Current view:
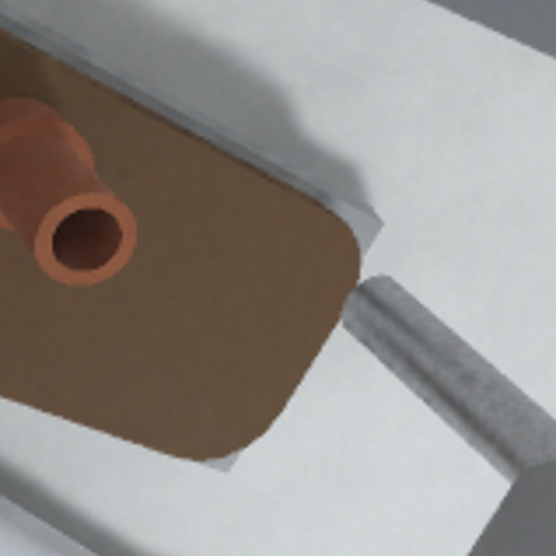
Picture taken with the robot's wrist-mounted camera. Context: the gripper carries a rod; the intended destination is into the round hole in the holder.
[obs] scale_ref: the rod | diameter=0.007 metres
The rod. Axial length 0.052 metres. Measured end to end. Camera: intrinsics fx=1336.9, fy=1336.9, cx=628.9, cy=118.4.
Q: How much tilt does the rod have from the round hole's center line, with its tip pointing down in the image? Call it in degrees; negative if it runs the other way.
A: -12
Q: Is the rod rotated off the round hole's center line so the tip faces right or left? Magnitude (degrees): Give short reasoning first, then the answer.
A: Tip at (370, 304)
20 mm back along its center line: (489, 412)
If it were straight, that would be at (467, 385)
The difference has a component of 25.7 px right
At about 9.89 px/mm, that's 25.7 / 9.89 = 2.6 mm
Its back end leans asin(2.6 / 20) = 7° that way, so its tip points left
Answer: left, 7°
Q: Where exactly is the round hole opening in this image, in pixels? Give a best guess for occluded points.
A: (87, 239)
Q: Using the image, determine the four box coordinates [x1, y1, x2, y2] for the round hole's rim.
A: [51, 207, 121, 271]
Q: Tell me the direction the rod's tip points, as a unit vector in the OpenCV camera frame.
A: [-0.68, -0.43, 0.59]
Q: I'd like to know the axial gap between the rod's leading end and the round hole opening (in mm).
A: 31.3 mm
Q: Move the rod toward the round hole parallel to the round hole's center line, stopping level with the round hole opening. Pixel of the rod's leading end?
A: (254, 207)
